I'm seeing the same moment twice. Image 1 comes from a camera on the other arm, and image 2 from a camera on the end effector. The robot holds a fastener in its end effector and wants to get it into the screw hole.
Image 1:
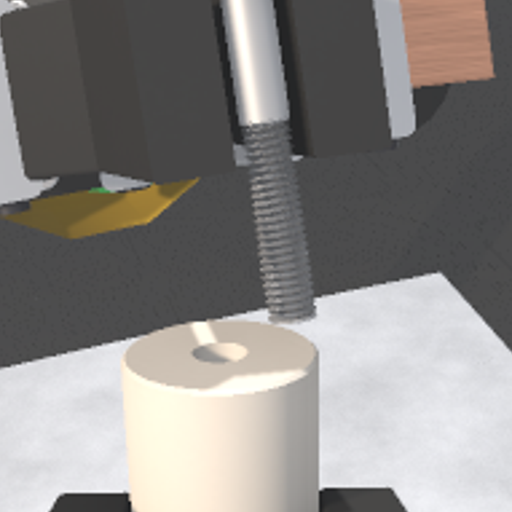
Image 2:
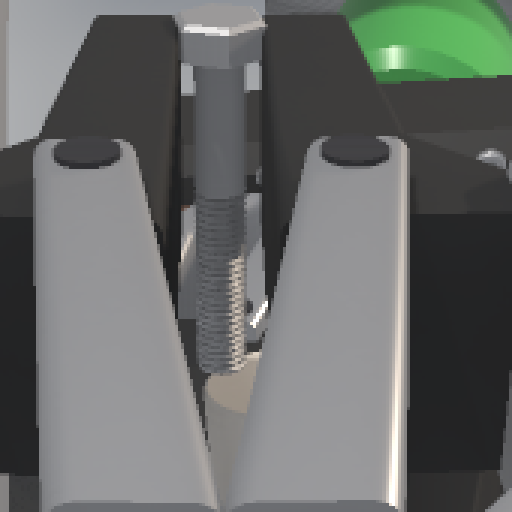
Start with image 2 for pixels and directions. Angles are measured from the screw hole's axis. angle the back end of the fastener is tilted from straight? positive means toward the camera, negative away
+10°

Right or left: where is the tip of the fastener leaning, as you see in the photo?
left

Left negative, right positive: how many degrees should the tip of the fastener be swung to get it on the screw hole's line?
5°

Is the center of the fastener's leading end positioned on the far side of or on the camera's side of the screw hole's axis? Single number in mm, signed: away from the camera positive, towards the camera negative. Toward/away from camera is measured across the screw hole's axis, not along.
-0.3

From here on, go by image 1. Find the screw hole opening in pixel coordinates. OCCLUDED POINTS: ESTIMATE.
(219, 352)

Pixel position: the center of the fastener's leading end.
(293, 318)

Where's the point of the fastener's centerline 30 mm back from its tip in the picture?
(248, 14)

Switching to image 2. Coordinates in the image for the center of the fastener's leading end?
(221, 363)

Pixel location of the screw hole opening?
(297, 378)

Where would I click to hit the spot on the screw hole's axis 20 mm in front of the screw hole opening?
(282, 190)

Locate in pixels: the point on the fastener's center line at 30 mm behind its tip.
(219, 85)

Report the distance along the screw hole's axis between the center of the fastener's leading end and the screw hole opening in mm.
2.5 mm

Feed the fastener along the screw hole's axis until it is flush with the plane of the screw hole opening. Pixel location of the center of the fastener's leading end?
(223, 386)

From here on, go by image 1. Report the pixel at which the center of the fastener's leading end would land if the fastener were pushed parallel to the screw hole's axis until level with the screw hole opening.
(293, 342)

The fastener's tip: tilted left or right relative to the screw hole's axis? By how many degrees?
Right, 7 deg

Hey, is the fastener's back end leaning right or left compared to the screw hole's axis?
Left
